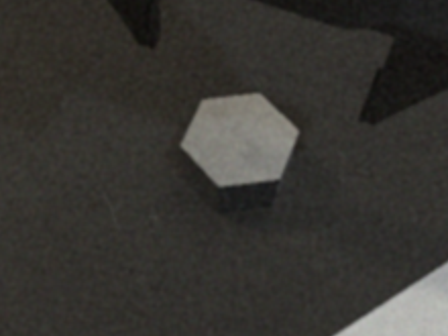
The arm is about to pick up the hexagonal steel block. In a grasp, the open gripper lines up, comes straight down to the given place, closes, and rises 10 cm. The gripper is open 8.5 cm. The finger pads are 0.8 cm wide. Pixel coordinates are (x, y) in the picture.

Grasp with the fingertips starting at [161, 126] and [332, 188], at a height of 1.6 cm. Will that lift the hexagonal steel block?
Yes
